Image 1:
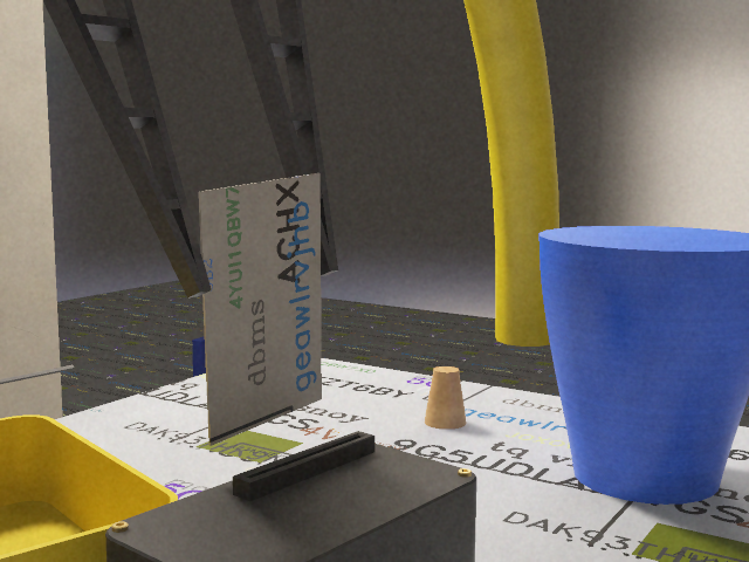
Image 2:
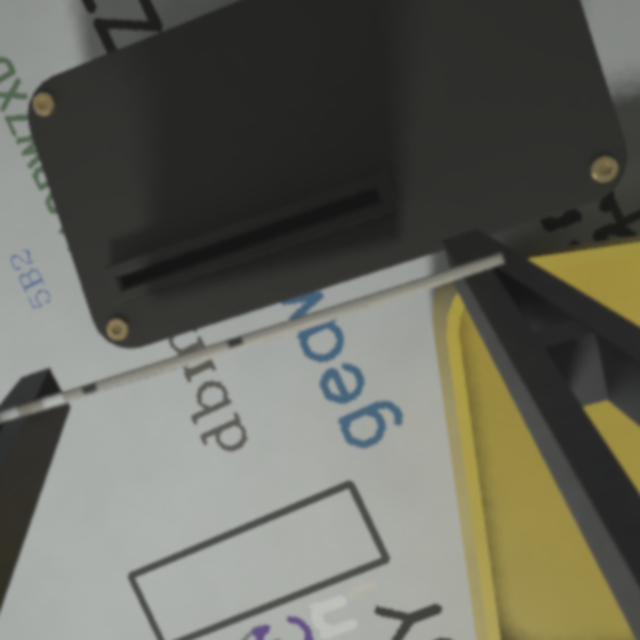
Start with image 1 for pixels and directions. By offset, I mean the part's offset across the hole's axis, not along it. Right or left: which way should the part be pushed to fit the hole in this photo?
It should be pushed to the right.
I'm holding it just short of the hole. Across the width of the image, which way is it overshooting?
To the left.
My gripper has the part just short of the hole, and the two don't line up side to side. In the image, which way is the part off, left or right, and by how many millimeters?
Left, 14 mm
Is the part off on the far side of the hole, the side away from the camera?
Yes
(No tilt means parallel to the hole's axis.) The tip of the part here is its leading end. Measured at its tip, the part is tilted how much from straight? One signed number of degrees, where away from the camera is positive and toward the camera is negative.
+6°
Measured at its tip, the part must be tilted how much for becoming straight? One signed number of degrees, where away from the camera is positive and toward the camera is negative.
-6°
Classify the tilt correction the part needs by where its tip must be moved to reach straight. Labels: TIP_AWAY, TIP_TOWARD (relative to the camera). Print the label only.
TIP_TOWARD
